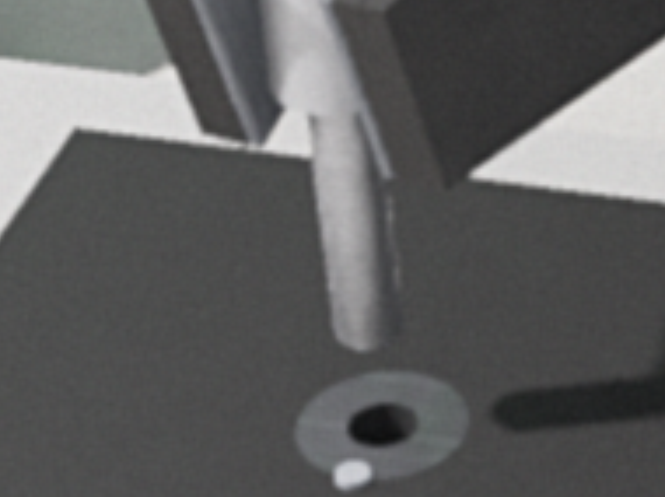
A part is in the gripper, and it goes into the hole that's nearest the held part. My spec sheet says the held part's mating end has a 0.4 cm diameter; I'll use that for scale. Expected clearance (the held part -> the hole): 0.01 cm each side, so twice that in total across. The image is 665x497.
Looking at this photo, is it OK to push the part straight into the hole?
Yes. It's lined up and straight, so slide it straight in.
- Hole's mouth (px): (382, 425)
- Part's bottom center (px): (371, 336)
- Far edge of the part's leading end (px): (369, 321)
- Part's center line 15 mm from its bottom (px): (343, 121)
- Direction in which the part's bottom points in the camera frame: [0.05, 0.82, 0.57]
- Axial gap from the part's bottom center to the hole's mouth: 7 mm
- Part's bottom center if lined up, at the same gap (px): (371, 335)
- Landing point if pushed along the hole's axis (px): (382, 426)
